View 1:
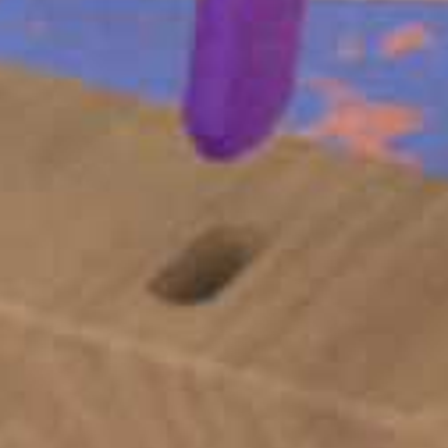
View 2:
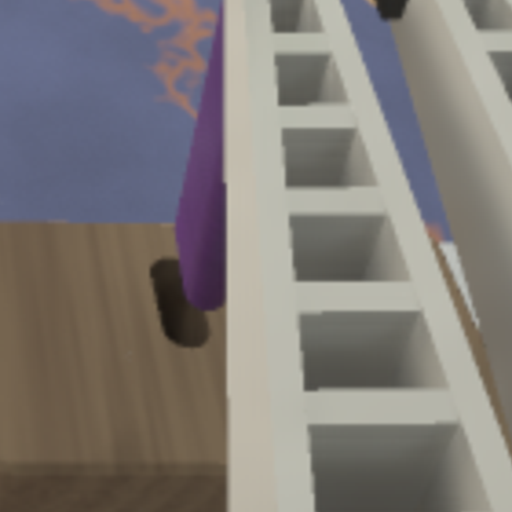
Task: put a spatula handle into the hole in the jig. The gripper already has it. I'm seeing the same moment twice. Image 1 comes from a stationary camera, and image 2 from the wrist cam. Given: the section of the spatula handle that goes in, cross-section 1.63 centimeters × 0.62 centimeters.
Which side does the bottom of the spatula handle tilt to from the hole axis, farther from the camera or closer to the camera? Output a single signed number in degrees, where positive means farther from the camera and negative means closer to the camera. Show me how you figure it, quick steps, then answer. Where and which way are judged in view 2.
If it were straight, the spatula handle would be seen about 43° from end-on
It's seen about 33° from end-on
Its back end leans 43 - 33 = 10° closer to the camera, so its bottom points farther from the camera
Final answer: 10
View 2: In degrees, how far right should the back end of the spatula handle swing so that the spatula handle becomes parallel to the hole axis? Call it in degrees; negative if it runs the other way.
0
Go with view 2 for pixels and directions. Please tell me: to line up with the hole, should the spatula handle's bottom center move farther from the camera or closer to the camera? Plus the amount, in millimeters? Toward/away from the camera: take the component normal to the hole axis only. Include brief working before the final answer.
View 2: bottom at (196, 275), hole at (179, 301)
View 1: bottom at (231, 146), hole at (208, 264)
Let g be the gap along the axis, d the offset away from view 2's camera, and s the offset to the right in view 2
s ≈ 1.6 mm
In view 2 it looks 4.3 mm out along the axis: 0.67 g + 0.74 d = 4.3
In view 1 it looks 11.6 mm out along the axis: 0.87 g - 0.32 d + 0.39 s = 11.6
Solving: g = 11.1 mm, d = -4.2 mm
Final answer: 4.2 mm farther
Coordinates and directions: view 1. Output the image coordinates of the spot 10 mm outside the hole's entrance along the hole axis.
(208, 176)
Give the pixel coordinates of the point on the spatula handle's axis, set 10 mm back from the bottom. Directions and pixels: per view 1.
(244, 52)
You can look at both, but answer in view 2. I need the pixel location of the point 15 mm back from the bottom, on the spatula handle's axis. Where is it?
(210, 217)
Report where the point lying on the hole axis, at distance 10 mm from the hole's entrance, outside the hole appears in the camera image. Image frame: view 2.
(189, 256)
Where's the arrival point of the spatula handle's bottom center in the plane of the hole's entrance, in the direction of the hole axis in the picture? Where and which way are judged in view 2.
(184, 325)
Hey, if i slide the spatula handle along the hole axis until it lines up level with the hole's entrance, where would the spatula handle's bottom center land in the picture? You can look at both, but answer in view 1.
(231, 244)
